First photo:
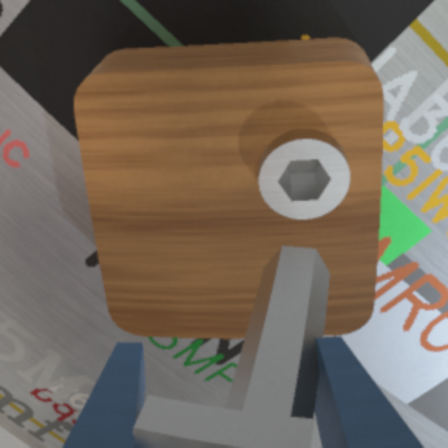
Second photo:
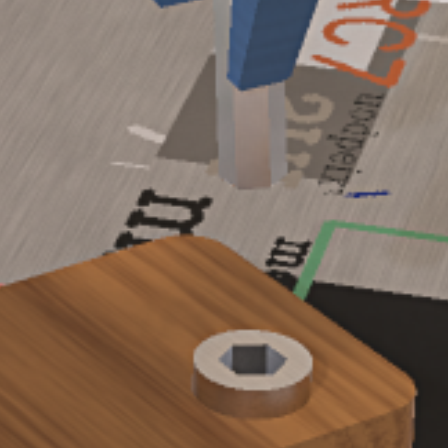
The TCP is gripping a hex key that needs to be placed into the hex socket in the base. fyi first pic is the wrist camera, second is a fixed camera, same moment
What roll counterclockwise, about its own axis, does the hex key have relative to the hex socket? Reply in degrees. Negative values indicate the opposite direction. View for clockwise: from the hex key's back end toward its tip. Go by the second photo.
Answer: -5

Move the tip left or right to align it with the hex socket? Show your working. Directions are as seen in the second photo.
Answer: Tip at x=253, y=179, hex socket at x=252, y=359
Gap along the axis ≈ 26.1 mm
Pushed straight in, it lands at x=246, y=352
Its miss has a component of 7.1 px left
Scale that way ≈ 7.55 px/mm
Offset = 7.1 / 7.55 = 0.9 mm
So: right

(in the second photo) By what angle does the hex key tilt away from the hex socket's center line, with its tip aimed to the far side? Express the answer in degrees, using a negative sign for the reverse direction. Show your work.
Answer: If it were straight, the hex key would be seen about 62° from end-on
It's seen about 68° from end-on
Its back end leans 68 - 62 = 6° to the far side, so its tip points to the near side
So: -6

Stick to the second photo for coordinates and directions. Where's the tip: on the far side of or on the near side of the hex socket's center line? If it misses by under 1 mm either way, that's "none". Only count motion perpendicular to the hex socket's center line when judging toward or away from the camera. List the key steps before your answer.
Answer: The second photo: tip at x=253, y=179, hex socket at x=252, y=359
The first photo: tip at x=297, y=268, hex socket at x=304, y=180
Let g be the gap along the axis, d the offset away from the second photo's camera, and s the offset to the right in the second photo
s ≈ -0.9 mm
In the second photo it looks 23.4 mm out along the axis: 0.86 g + 0.51 d = 23.4
In the first photo it looks 11.9 mm out along the axis: 0.47 g - 0.57 d - 0.67 s = 11.9
Solving: g = 26.2 mm, d = 1.8 mm
So: far side

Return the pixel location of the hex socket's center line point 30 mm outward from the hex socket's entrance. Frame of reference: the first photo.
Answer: x=313, y=286

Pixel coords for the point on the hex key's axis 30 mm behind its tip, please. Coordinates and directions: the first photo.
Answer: x=263, y=439

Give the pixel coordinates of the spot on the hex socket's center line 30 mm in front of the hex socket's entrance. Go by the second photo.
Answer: x=261, y=159

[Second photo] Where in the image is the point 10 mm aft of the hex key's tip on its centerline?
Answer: x=251, y=108

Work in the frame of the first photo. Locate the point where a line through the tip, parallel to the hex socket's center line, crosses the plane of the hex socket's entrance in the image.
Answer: x=293, y=179

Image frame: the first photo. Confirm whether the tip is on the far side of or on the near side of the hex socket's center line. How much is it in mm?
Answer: near side, 0.4 mm
